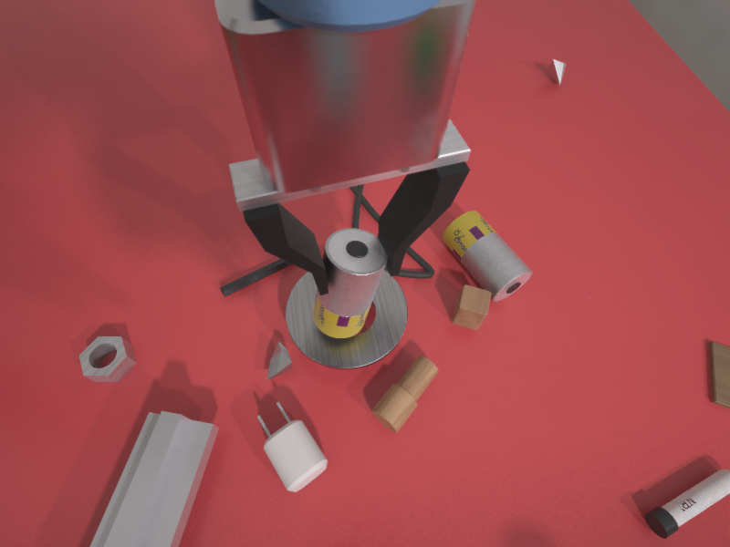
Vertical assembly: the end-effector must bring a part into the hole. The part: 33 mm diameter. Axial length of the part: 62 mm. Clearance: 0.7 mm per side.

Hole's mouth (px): [349, 311]
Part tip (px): [338, 315]
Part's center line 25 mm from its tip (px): [345, 292]
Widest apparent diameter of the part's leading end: 52 px
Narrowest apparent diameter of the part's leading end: 43 px
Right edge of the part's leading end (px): [364, 316]
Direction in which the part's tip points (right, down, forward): [-0.20, 0.64, 0.74]
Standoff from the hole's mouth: 3.9 mm
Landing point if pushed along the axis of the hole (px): [339, 318]
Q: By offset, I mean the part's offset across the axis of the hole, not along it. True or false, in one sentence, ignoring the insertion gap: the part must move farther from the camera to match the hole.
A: True, it must move farther from the camera.
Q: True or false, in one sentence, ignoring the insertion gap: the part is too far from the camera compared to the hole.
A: False, it is not too far from the camera.
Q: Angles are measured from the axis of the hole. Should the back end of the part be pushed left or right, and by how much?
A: Left, 11°
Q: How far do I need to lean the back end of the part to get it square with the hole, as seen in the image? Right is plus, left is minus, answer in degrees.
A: -11°
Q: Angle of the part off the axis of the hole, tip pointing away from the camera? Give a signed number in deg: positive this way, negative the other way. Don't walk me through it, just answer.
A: -8
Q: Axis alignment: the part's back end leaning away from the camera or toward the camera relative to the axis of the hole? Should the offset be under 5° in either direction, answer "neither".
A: Away
